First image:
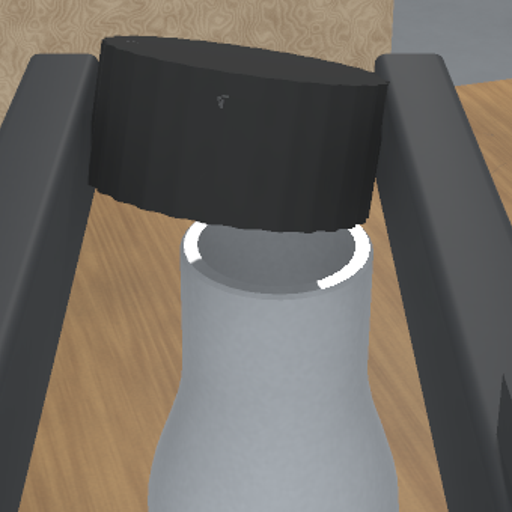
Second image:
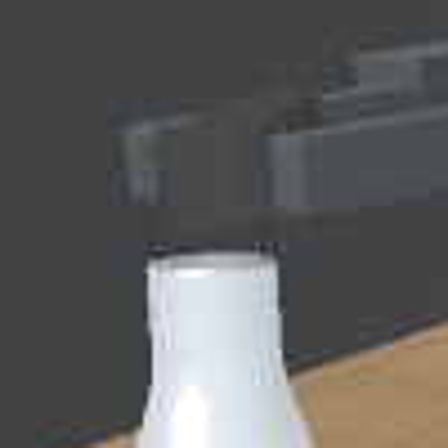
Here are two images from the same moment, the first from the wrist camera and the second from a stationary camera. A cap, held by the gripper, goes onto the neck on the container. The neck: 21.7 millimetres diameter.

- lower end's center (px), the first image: (227, 193)
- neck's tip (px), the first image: (276, 243)
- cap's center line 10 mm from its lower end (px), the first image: (240, 98)
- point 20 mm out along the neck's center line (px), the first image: (278, 79)
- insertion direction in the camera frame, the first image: [0.00, 0.90, 0.43]
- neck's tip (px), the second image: (211, 262)
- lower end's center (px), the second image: (260, 198)
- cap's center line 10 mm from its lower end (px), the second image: (238, 142)
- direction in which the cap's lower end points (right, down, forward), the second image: [0.33, 0.87, 0.38]
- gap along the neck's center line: 10 mm
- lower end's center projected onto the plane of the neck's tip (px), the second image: (264, 258)
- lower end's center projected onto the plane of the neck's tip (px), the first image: (227, 277)

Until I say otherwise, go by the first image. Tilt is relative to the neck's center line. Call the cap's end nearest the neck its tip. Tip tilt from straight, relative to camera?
16.7° toward the camera.

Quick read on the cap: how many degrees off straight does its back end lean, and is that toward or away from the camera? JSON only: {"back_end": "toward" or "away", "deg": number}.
{"back_end": "away", "deg": 16.7}

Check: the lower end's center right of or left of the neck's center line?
left

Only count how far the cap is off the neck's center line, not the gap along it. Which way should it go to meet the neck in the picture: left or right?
Right

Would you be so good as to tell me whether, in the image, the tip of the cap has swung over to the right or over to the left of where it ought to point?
It has swung 8.1° over to the left.

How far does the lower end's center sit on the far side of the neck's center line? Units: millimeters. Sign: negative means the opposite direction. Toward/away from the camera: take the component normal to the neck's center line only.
-7

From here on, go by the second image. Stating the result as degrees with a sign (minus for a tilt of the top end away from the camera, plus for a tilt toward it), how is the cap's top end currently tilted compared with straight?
+4.5°

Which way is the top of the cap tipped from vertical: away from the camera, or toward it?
toward

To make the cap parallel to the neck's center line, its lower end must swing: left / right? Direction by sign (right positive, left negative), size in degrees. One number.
-17.9

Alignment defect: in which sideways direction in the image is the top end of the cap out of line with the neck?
Left
